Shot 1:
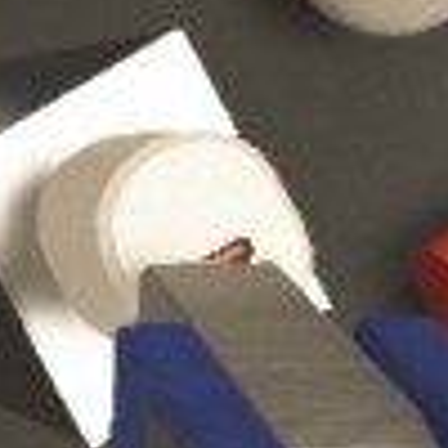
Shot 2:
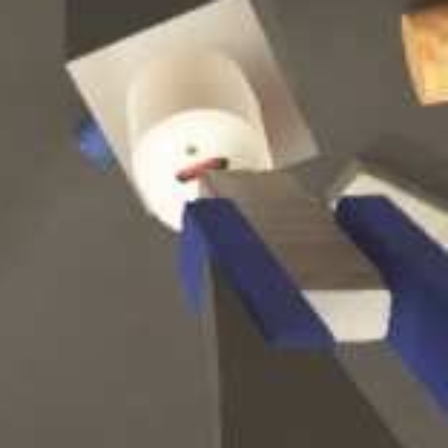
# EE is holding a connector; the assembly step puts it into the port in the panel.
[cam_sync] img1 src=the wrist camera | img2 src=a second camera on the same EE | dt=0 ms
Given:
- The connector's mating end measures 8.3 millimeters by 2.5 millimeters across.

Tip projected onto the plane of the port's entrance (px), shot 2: [227, 168]
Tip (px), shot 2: [228, 176]
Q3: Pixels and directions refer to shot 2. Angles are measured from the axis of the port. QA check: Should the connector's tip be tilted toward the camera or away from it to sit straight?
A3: The tip should be tilted 13.5° toward the camera.
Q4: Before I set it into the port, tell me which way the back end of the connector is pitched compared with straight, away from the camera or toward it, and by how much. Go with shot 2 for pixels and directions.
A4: Toward the camera by 13.5°
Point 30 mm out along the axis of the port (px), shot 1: [361, 284]
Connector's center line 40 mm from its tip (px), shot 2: [314, 285]
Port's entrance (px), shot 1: [216, 264]
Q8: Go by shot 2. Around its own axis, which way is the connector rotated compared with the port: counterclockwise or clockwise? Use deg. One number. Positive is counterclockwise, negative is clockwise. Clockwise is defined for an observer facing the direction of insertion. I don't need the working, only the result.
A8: -27.6
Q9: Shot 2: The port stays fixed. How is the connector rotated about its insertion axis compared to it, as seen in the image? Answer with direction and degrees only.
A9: clockwise 27.6 degrees
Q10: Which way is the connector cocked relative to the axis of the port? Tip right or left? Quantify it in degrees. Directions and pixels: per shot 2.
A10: Left, 10.5°
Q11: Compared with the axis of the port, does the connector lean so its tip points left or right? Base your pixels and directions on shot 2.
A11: Left
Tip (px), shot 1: [188, 271]
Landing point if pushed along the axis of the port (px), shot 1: [179, 270]
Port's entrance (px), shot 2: [201, 170]
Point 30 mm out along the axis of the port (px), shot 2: [223, 296]
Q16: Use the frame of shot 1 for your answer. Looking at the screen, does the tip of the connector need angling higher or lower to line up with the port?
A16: Lower
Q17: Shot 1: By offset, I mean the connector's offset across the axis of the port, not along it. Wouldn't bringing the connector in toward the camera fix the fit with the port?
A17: No
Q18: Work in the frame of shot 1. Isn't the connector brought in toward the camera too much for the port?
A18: Yes
